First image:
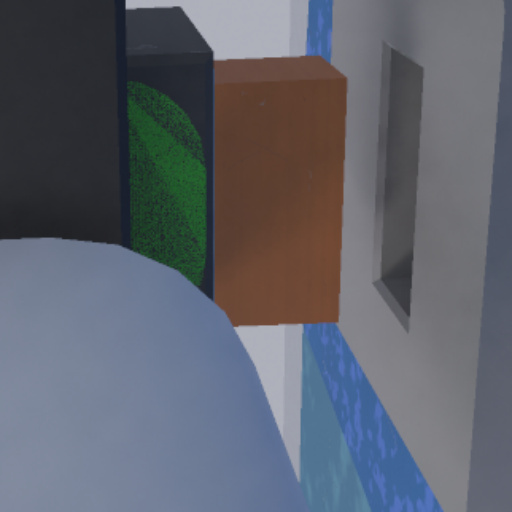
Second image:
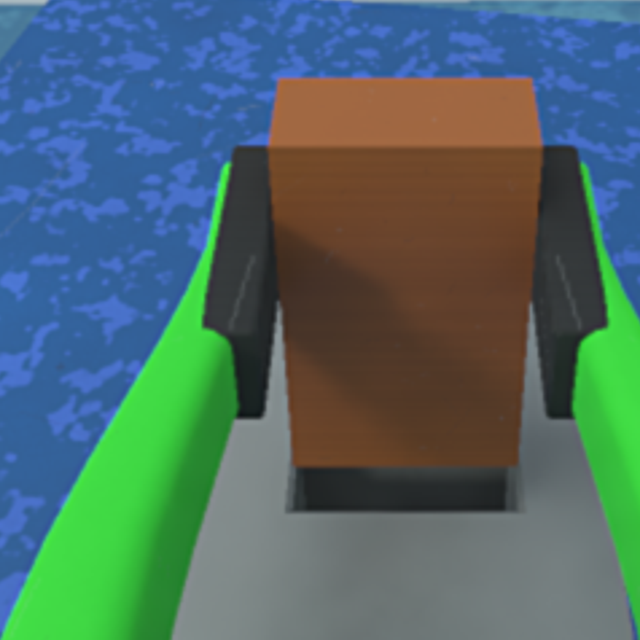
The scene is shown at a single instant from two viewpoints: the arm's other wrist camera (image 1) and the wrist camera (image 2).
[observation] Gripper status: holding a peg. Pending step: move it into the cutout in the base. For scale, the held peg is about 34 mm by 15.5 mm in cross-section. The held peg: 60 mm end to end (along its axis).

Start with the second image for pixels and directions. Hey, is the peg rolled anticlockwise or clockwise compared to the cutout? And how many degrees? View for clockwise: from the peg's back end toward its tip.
0 degrees
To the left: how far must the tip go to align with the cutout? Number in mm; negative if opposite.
0.0
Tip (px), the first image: [329, 186]
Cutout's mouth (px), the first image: [395, 184]
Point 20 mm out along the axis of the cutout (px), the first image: [251, 190]
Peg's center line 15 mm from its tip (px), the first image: [221, 191]
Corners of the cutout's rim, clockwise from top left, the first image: [384, 47], [421, 71], [406, 325], [373, 279]
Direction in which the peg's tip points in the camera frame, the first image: [1.00, -0.04, -0.01]
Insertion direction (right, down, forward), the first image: [1.00, -0.04, -0.01]
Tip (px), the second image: [405, 425]
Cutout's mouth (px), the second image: [405, 464]
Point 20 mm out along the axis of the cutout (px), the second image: [405, 377]
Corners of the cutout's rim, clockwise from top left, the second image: [299, 423], [511, 423], [518, 508], [291, 508]
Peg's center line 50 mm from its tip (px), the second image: [405, 173]
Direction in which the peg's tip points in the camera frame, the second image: [0.00, 0.84, 0.55]
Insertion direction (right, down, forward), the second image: [0.00, 0.84, 0.55]
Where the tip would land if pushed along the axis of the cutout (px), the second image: [405, 464]
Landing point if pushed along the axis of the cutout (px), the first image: [395, 184]
